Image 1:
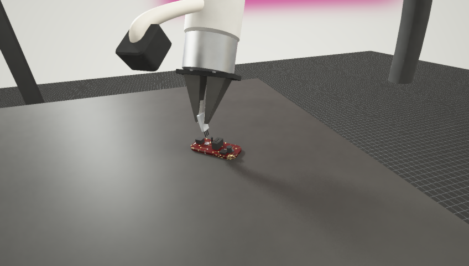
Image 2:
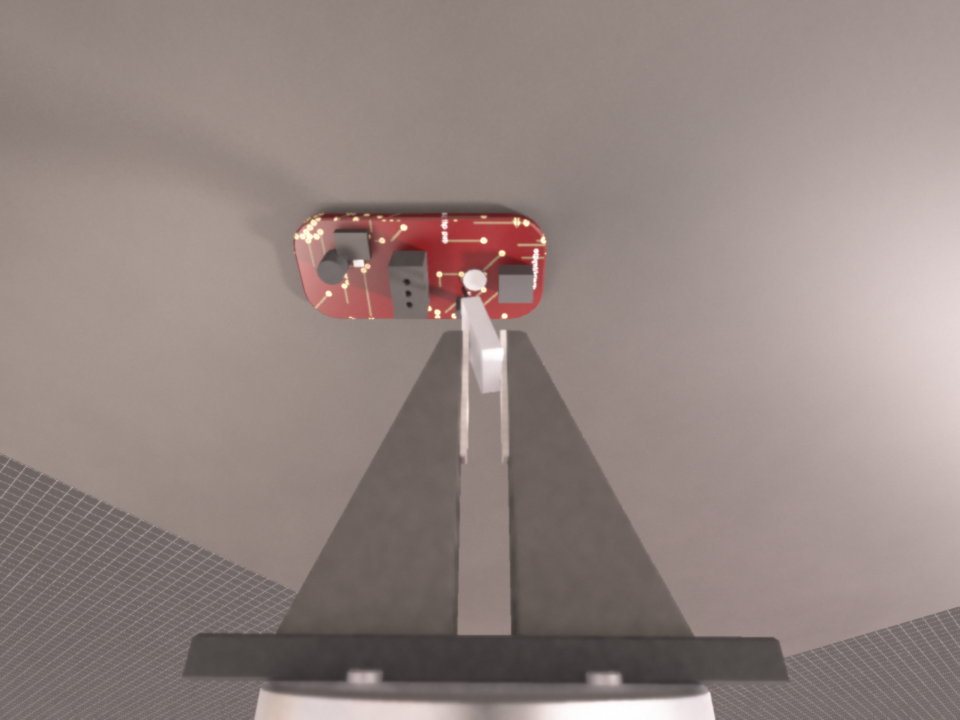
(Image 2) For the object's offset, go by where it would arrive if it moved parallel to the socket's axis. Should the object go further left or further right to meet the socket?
left

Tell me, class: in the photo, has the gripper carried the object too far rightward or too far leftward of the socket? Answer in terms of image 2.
It has carried it too far rightward.

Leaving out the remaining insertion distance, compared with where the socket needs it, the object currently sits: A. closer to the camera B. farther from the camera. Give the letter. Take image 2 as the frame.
A

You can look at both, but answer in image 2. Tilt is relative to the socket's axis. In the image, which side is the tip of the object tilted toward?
Left

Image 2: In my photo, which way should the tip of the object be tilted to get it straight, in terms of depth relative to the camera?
Toward the camera

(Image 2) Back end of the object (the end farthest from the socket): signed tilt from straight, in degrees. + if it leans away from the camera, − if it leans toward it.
-3°
